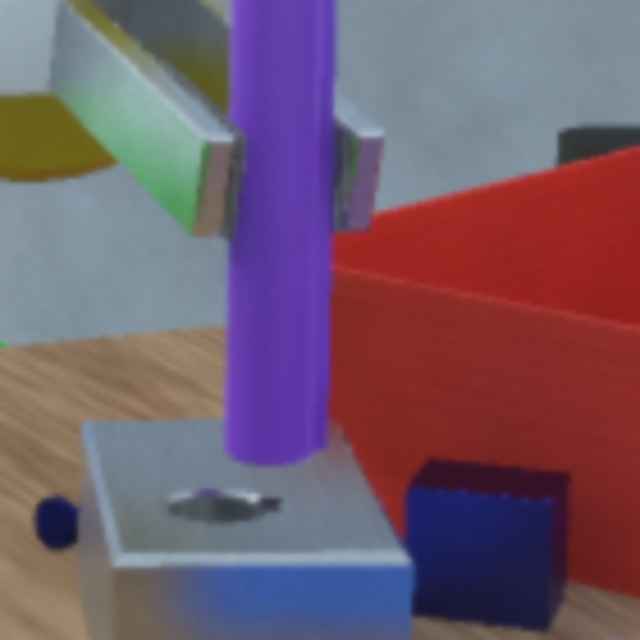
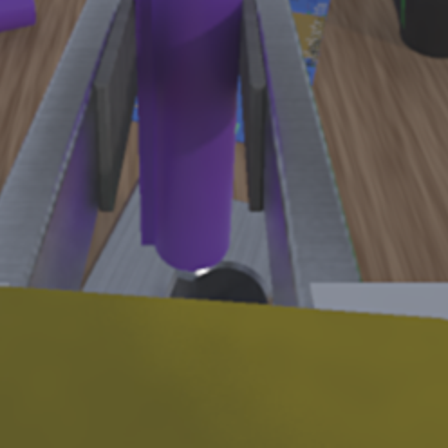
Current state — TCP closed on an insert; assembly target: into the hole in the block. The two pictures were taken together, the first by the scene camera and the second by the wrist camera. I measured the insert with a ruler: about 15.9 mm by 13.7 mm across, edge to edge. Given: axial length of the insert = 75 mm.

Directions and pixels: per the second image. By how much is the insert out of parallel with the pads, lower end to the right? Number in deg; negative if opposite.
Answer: -2

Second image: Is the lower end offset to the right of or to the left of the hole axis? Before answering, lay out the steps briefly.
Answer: Lower end at (192, 240), hole at (225, 302)
Gap along the axis ≈ 9.1 mm
Pushed straight in, it lands at (191, 275)
Its miss has a component of 33.7 px to the left
Scale that way ≈ 5.5 px/mm
Offset = 33.7 / 5.5 = 6.1 mm
Answer: left

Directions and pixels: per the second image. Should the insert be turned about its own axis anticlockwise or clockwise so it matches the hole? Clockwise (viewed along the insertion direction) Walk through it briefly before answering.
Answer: Across its lower end, its midline runs from (151, 240) to (232, 241)
Matched to the hole, that would run from (154, 230) to (231, 252)
So it's rolled about 18° anticlockwise
Answer: clockwise

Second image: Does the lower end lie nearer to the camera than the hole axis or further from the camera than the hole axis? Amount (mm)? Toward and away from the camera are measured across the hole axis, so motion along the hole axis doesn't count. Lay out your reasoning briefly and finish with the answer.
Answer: The second image: lower end at (192, 240), hole at (225, 302)
The first image: lower end at (268, 454), hole at (217, 505)
Let g be the gap along the axis, d the offset away from the second image's camera, and s the offset to the right in the second image
s ≈ -6.1 mm
In the second image it looks 9.4 mm out along the axis: 0.59 g + 0.8 d + 0.03 s = 9.4
In the first image it looks 8.0 mm out along the axis: 0.95 g - 0.27 d - 0.12 s = 8.0
Solving: g = 9.1 mm, d = 5.2 mm
Answer: further, 5.2 mm
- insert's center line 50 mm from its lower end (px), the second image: (196, 5)
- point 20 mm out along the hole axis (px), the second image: (228, 221)
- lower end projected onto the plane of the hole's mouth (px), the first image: (266, 511)

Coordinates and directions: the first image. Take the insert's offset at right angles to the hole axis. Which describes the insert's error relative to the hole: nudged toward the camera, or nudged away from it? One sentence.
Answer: It's nudged toward the camera.
